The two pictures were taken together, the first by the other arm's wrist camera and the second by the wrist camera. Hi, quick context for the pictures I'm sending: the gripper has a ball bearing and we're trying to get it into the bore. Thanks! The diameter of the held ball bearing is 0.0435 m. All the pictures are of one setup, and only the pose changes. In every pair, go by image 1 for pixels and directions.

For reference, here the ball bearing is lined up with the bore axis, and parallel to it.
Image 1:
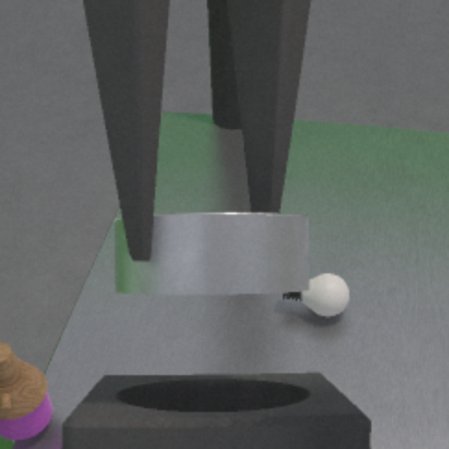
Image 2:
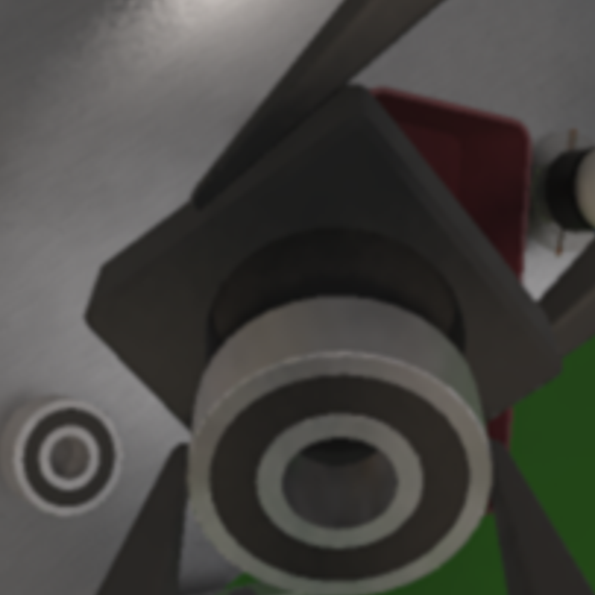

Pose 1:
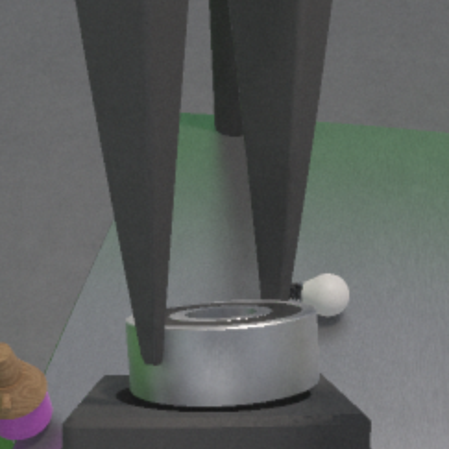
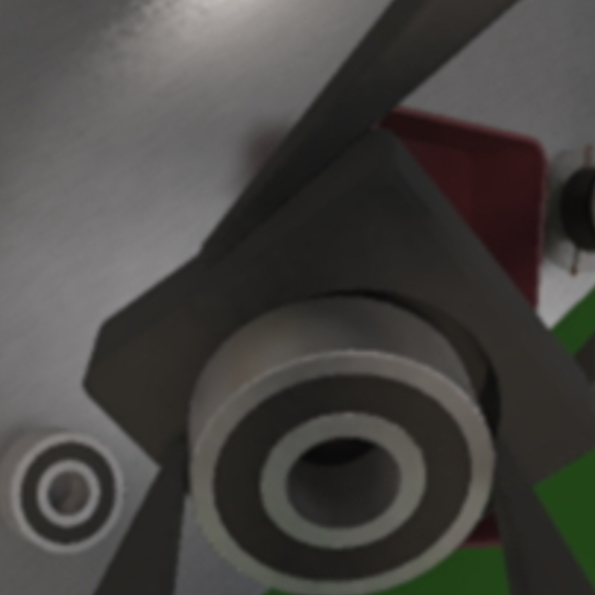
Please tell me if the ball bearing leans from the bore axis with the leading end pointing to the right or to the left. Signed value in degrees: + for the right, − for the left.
3

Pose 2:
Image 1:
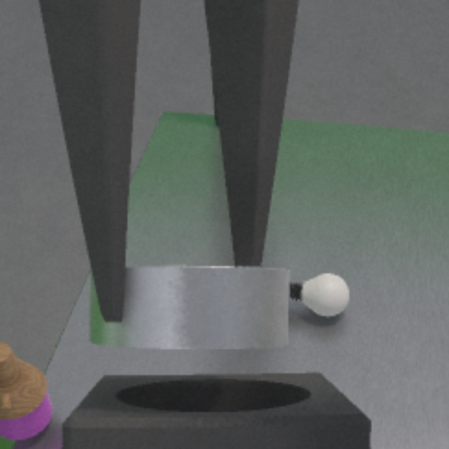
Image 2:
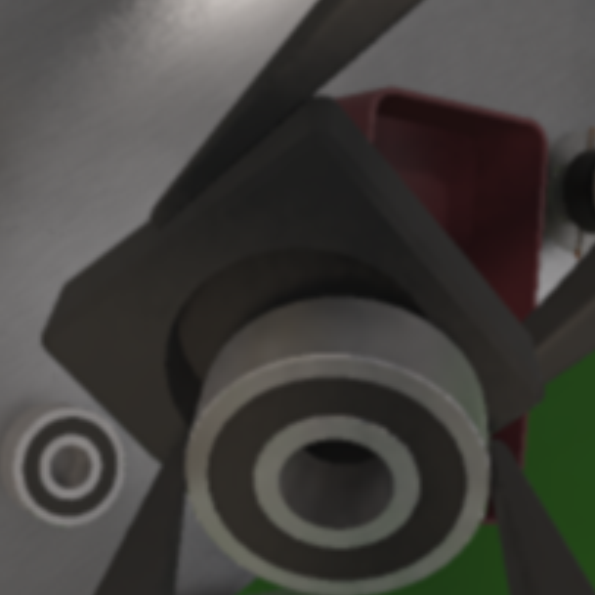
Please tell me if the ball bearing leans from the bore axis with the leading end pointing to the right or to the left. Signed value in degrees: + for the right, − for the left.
-1

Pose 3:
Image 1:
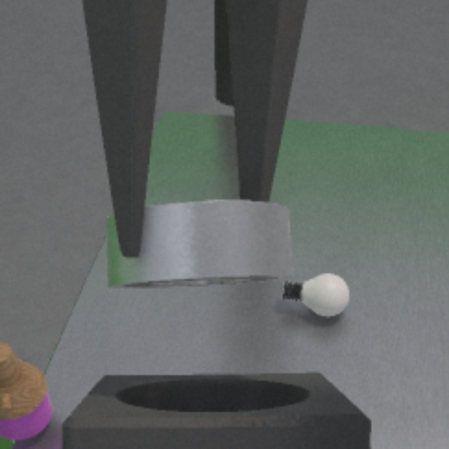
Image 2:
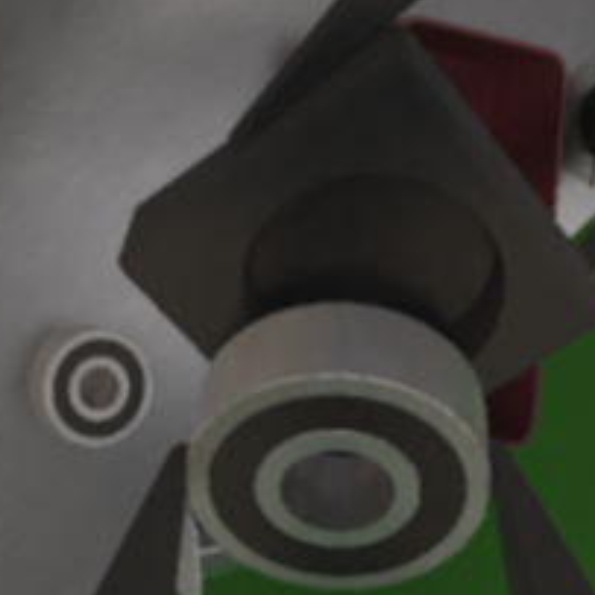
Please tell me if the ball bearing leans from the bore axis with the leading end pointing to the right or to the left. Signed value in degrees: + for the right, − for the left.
2

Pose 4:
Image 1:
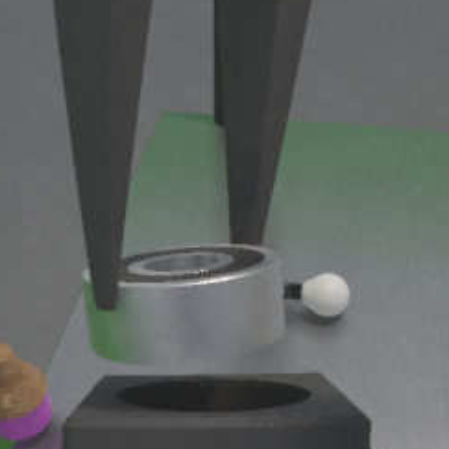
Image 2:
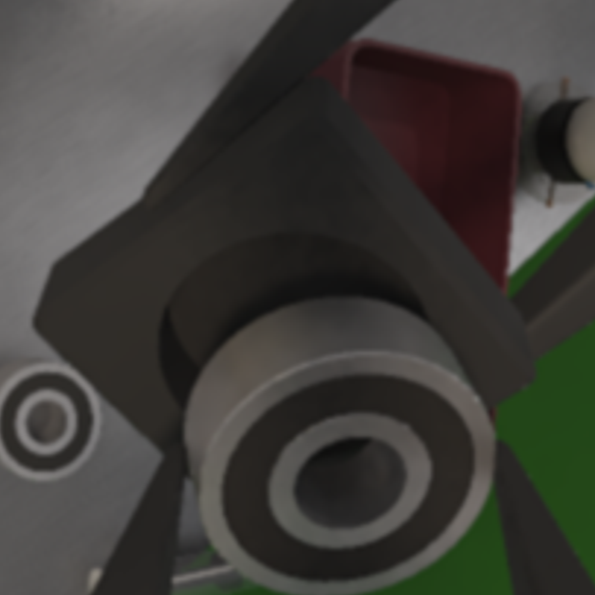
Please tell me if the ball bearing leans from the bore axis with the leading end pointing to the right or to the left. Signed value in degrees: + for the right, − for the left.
5

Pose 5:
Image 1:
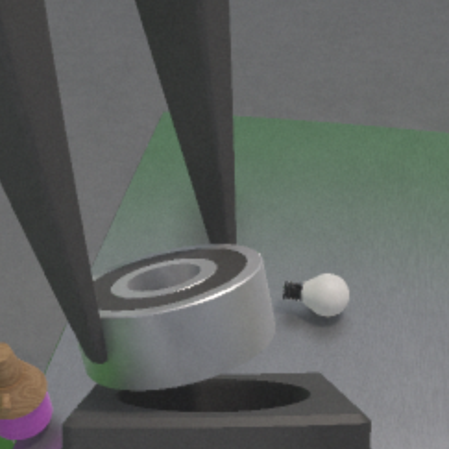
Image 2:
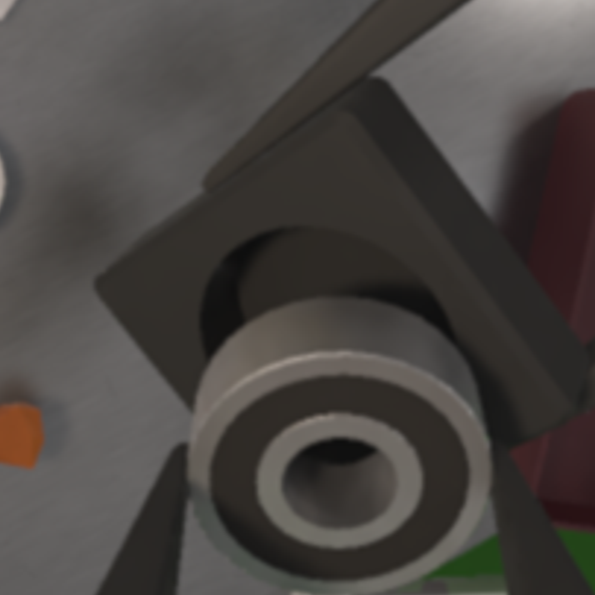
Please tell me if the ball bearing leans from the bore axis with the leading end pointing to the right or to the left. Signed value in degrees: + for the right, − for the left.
11
